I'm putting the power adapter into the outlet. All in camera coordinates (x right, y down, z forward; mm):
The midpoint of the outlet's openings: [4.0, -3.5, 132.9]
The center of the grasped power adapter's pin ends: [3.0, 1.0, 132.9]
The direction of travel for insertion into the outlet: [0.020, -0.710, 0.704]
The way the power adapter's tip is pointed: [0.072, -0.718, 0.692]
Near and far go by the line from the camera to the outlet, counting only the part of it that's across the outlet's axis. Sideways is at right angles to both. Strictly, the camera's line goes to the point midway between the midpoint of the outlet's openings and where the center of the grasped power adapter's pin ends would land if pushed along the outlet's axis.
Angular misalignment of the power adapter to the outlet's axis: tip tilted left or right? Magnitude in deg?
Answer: right, 3 deg

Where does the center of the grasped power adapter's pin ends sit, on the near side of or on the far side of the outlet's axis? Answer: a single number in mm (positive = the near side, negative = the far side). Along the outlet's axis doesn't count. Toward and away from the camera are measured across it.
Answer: -3.1

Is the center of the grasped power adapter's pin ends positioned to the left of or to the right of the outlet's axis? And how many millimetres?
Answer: left, 1.0 mm

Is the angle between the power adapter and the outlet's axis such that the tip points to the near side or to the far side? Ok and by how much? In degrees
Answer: near side, 1 deg
